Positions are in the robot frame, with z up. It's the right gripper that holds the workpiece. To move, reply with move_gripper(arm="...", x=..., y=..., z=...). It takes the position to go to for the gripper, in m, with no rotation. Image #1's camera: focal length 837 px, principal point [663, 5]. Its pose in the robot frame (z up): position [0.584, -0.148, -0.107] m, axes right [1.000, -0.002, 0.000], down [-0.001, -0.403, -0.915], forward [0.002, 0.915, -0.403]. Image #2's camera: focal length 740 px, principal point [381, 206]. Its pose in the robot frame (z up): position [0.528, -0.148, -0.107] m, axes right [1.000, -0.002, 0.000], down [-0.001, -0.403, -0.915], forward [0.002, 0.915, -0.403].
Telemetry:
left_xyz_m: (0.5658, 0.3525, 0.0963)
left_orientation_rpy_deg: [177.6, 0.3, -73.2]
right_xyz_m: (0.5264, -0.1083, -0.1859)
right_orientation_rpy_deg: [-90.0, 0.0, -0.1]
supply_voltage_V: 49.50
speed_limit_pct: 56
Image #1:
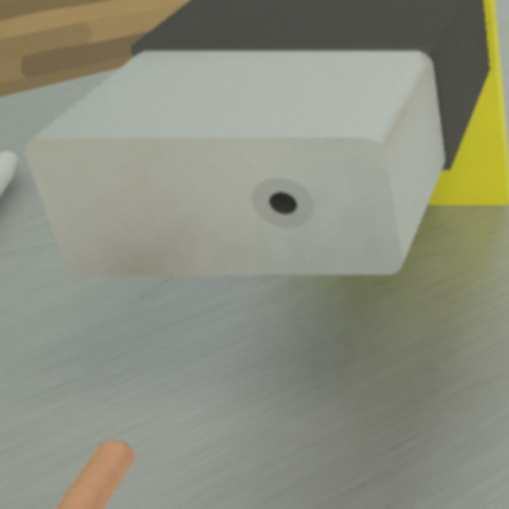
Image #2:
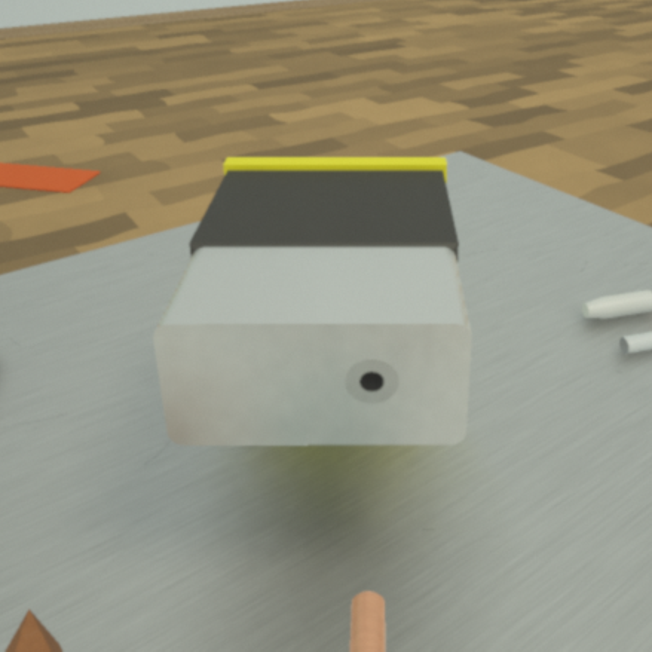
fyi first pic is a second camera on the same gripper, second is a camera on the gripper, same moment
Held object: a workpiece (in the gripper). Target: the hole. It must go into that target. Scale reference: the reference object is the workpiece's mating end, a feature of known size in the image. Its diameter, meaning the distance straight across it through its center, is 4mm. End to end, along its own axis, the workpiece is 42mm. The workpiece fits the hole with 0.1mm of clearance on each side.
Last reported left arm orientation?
[177.6, 0.3, -73.2]
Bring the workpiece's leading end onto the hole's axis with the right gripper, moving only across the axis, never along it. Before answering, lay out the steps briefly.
Now at (0.5264, -0.1083, -0.1859)
Move by (0.0000, 0.0000, 0.0001)
x: 0.5264 + 0.0000 = 0.5264
y: -0.1083 + 0.0000 = -0.1083
z: -0.1859 + 0.0001 = -0.1858
=> move_gripper(arm="right", x=0.5264, y=-0.1083, z=-0.1858)
